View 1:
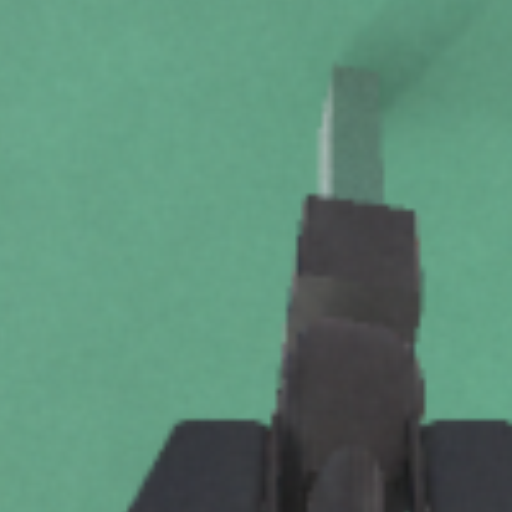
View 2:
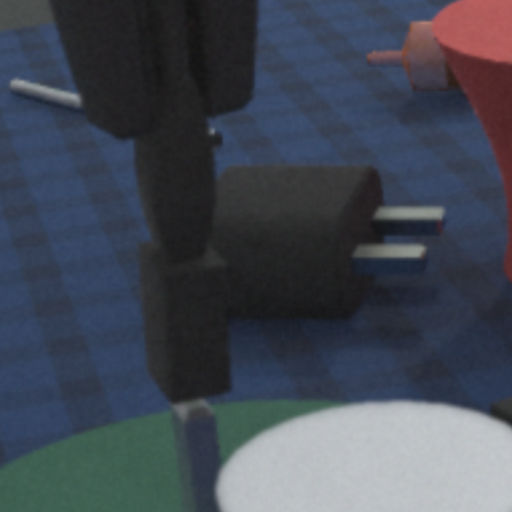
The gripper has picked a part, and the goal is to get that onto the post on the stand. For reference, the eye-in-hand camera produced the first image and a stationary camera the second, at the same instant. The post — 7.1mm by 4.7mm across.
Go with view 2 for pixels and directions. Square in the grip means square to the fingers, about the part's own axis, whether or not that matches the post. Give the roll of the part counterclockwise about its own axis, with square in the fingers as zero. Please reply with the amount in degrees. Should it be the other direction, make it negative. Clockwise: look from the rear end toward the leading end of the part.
-9
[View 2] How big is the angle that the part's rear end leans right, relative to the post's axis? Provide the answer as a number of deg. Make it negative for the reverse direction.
3
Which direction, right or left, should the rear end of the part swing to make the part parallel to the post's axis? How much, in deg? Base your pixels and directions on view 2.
3 degrees left
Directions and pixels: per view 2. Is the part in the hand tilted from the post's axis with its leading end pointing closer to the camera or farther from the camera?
Farther
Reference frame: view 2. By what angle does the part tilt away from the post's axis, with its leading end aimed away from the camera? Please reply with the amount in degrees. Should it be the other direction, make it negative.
5
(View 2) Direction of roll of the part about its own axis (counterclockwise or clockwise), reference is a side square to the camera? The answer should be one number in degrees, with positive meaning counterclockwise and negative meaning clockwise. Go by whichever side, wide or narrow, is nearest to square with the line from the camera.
17
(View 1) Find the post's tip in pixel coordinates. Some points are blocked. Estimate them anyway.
x=350, y=252
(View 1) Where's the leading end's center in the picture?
x=350, y=268
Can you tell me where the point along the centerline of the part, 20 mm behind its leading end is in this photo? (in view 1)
x=348, y=355
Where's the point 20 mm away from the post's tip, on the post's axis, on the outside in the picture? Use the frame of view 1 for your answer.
x=350, y=359
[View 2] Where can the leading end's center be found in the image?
x=189, y=381
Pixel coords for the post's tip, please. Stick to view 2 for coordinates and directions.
x=191, y=401
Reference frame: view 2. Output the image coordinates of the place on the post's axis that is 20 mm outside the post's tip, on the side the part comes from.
x=175, y=273
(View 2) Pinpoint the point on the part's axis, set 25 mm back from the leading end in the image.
x=178, y=223
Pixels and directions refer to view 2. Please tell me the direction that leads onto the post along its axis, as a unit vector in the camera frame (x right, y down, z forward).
[0.10, 0.93, 0.35]
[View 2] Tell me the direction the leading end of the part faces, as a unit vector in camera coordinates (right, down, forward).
[0.04, 0.90, 0.42]
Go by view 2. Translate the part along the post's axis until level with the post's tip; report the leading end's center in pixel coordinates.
x=191, y=401
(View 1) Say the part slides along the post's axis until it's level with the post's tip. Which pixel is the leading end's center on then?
x=350, y=252
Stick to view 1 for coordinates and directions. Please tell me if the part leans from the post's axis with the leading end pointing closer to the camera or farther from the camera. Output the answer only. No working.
Farther
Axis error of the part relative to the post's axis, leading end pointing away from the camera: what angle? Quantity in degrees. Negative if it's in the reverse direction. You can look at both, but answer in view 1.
6
